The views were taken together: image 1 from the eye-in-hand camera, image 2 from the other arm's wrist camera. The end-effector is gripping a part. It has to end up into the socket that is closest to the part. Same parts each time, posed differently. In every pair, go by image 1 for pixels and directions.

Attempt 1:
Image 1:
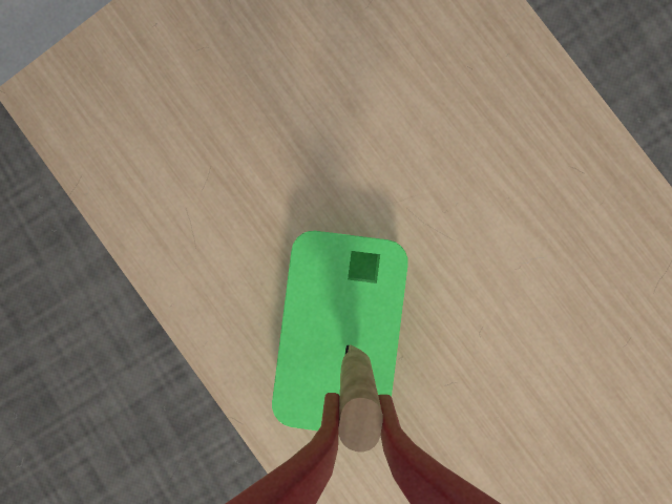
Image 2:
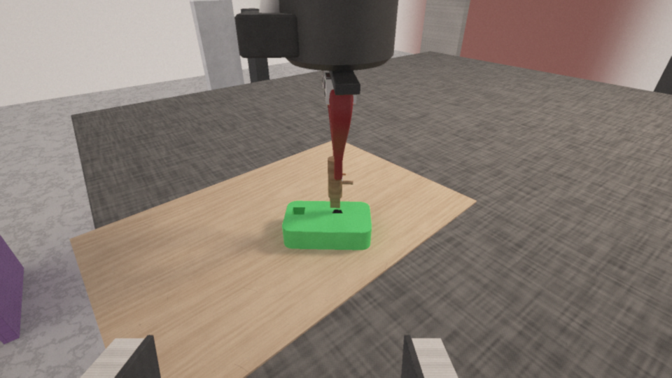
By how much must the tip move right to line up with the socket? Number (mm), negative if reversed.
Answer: -0.8
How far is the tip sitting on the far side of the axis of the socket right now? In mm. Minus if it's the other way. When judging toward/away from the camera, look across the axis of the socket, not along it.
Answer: -1.9
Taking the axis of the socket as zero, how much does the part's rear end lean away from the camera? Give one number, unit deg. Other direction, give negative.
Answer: 0
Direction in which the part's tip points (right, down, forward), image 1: [0.03, 0.01, 1.00]

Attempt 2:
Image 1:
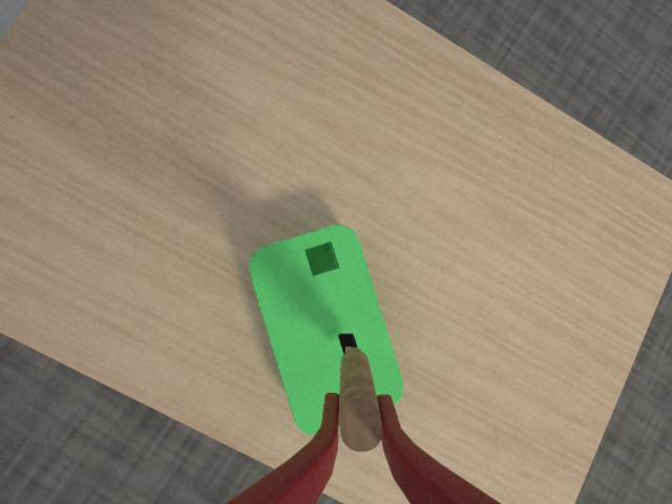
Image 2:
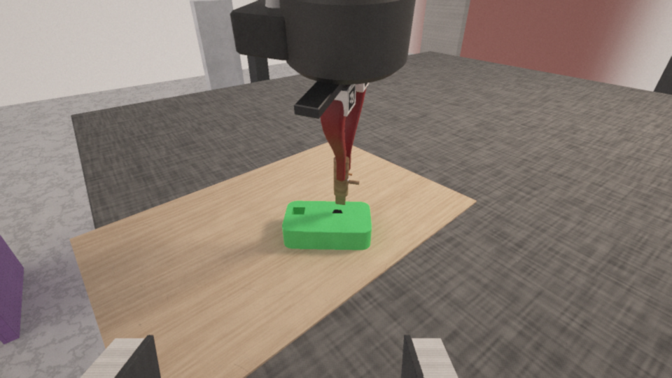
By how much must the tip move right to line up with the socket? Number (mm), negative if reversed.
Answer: -0.7
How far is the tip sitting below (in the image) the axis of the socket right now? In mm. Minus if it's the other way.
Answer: 2.9
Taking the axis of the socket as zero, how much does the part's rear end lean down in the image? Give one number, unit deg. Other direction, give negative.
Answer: 3
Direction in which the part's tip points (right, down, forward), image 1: [0.03, 0.01, 1.00]
